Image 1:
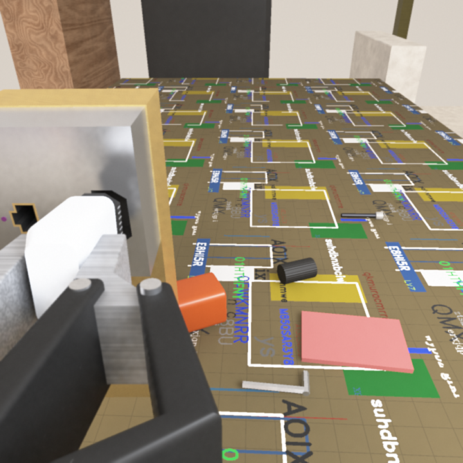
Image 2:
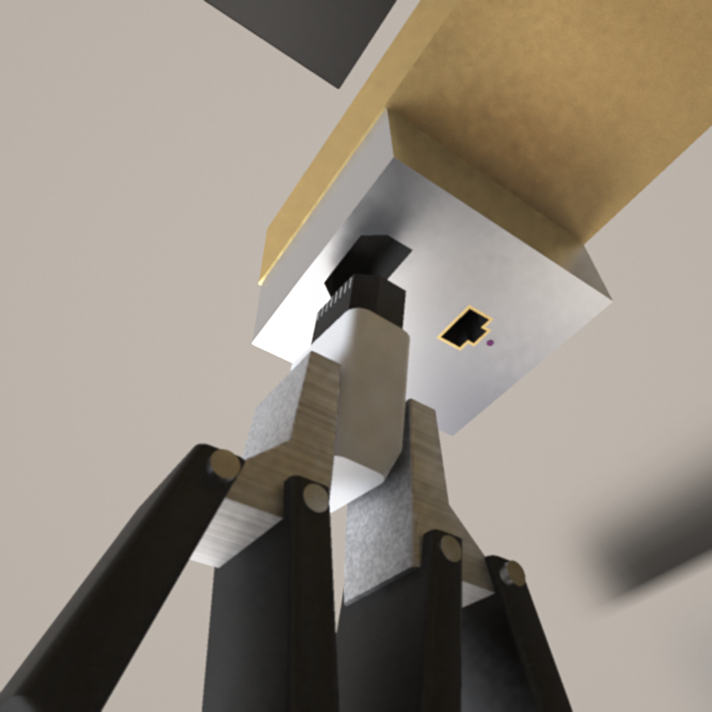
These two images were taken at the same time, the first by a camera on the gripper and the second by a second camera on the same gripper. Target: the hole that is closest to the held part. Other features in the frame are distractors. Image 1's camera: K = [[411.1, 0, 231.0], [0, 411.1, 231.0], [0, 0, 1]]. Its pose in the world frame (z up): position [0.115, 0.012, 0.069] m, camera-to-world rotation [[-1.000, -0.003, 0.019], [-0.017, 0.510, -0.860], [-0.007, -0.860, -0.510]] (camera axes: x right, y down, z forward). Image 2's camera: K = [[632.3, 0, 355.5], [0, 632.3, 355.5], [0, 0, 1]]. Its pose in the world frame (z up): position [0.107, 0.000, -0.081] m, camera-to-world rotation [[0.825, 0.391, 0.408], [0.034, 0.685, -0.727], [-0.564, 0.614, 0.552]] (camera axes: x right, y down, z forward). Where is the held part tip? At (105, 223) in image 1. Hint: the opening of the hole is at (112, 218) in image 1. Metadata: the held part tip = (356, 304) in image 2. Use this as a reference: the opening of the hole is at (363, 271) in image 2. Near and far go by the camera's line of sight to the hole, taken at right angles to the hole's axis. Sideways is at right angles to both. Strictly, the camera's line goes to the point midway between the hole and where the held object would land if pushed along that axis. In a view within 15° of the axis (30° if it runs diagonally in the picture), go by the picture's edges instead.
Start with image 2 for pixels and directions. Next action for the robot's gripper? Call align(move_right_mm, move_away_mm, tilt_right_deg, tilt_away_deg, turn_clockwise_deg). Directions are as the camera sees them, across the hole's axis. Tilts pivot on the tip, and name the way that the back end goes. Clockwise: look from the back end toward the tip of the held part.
align(1.9, -2.4, 8, -8, 0)
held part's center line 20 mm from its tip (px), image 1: (89, 243)
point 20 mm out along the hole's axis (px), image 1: (98, 245)
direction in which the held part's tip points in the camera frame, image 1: [-0.03, -0.34, 0.94]
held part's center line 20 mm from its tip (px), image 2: (346, 369)
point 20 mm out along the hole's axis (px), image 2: (365, 323)
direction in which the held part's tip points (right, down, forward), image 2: [0.11, -0.77, 0.63]
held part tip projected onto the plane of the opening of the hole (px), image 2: (355, 280)
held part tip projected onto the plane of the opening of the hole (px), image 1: (112, 211)
